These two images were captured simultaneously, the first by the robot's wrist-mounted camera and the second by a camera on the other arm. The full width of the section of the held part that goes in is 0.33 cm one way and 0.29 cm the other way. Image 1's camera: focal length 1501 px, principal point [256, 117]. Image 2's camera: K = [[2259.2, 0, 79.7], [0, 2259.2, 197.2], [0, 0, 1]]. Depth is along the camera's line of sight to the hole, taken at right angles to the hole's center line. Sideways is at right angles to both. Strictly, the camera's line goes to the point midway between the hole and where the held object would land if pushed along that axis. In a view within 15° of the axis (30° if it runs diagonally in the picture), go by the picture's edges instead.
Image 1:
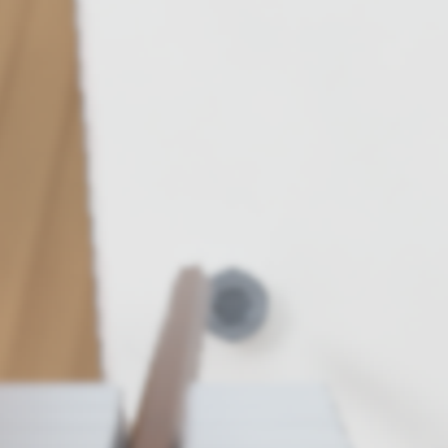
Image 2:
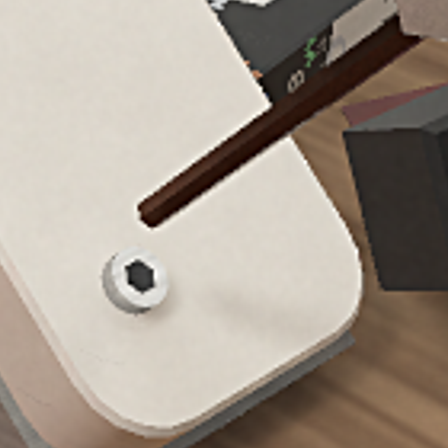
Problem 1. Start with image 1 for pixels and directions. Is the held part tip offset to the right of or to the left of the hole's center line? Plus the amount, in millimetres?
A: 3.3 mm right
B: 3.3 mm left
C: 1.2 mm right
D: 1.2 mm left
B
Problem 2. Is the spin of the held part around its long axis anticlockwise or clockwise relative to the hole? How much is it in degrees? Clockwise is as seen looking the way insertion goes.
Hard to tell from this view: probably between 27° clockwise and 1° anticlockwise. I'd look again from closer, or from another side.
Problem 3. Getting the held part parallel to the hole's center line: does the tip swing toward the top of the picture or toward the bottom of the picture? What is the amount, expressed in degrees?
Down, 1°
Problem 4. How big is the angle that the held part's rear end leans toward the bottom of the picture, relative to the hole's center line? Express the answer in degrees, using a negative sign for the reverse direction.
1
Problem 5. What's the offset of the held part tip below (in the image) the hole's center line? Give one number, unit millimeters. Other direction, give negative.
-3.9
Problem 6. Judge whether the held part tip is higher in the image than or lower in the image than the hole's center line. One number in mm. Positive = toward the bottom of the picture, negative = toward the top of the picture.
-3.9
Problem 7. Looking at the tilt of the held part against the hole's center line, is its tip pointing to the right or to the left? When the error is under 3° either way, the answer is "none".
none
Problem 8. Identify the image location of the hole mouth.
[232, 306]
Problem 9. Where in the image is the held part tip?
[191, 281]
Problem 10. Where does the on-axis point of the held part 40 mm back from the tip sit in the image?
[167, 400]
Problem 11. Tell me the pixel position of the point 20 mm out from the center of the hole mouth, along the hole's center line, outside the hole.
[230, 350]
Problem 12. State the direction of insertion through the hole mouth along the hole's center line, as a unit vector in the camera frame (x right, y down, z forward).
[-0.01, -0.04, 1.00]
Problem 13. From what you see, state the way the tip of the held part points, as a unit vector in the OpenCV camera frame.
[-0.01, -0.06, 1.00]
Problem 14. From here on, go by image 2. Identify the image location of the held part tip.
[149, 215]
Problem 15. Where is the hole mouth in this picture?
[140, 276]
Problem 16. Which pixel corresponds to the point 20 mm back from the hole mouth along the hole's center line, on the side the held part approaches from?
[243, 202]
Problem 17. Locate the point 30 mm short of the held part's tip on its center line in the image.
[323, 89]
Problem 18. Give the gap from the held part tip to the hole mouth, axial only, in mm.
10.4 mm
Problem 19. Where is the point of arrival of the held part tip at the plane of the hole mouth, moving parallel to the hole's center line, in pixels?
[98, 253]
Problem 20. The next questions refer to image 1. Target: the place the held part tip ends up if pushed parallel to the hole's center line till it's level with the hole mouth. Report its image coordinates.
[195, 263]
